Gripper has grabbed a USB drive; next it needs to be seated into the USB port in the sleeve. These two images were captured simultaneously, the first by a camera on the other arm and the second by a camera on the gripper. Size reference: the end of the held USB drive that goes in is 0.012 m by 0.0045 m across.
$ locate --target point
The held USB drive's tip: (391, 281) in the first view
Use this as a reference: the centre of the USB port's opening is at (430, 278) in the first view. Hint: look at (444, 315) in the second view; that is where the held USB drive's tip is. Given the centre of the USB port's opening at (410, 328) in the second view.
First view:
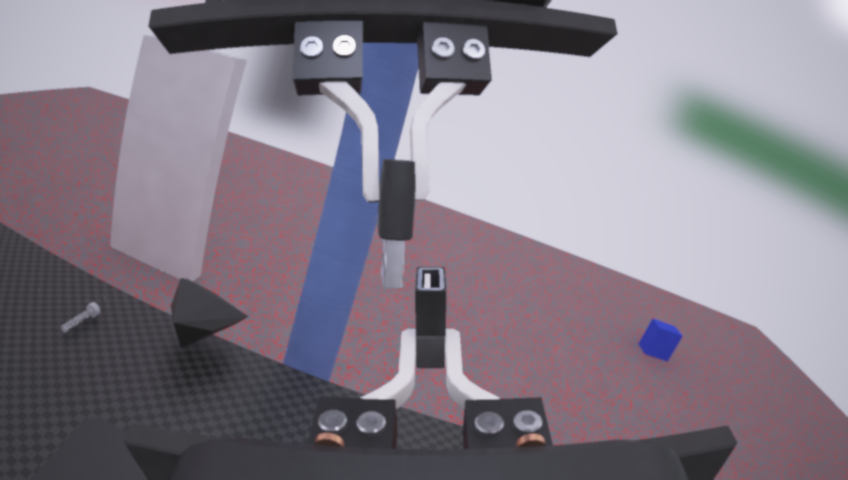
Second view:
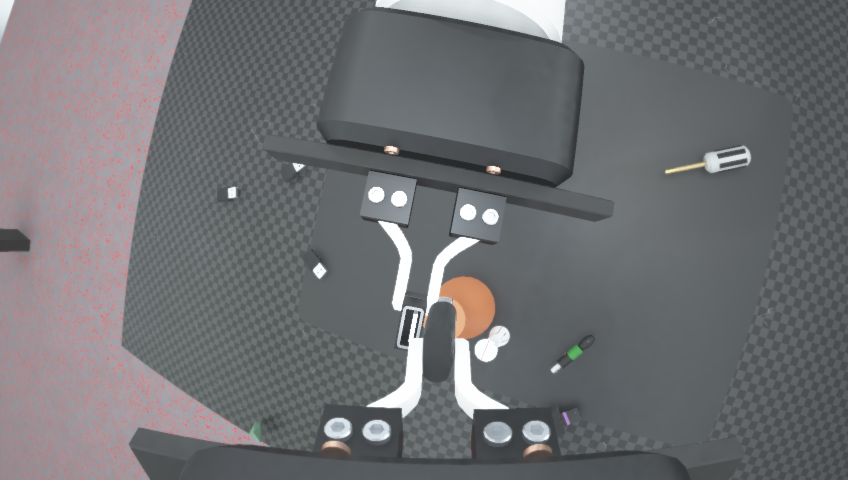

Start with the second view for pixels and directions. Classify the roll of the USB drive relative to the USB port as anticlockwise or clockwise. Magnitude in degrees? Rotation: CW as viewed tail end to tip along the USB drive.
Anticlockwise, 8°
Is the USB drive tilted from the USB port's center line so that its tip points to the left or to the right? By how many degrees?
Right, 5°
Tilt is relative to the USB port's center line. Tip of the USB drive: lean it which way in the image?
Left
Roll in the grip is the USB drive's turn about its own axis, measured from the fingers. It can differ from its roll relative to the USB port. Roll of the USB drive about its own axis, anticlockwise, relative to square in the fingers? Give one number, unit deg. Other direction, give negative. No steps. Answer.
-2
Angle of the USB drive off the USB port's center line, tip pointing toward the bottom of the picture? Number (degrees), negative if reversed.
-7
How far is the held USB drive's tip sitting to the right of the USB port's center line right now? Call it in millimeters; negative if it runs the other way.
10.9
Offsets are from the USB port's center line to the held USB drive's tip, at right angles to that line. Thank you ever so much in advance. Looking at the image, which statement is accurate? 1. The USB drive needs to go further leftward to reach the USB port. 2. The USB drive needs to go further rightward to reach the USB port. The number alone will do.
1
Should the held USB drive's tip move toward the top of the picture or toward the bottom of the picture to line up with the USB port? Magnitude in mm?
Down, 4.8 mm
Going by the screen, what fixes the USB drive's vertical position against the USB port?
Bring it lower
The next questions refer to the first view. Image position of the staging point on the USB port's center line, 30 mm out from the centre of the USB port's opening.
(431, 164)
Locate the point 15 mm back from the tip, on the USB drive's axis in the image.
(394, 221)
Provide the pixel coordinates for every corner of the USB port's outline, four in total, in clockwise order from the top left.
(422, 269), (439, 269), (440, 288), (421, 288)
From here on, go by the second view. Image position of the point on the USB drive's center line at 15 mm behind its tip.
(441, 333)
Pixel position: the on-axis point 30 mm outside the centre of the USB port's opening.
(405, 357)
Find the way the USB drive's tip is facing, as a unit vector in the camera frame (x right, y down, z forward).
[0.11, -0.19, 0.98]
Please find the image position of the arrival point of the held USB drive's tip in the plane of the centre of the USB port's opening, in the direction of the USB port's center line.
(444, 313)
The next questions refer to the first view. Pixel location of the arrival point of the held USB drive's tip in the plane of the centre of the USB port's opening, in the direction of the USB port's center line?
(391, 289)
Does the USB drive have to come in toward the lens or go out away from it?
out
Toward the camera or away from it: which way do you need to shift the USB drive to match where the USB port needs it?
Away
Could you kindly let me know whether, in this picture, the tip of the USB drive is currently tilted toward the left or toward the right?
The tip is tilted toward the left.
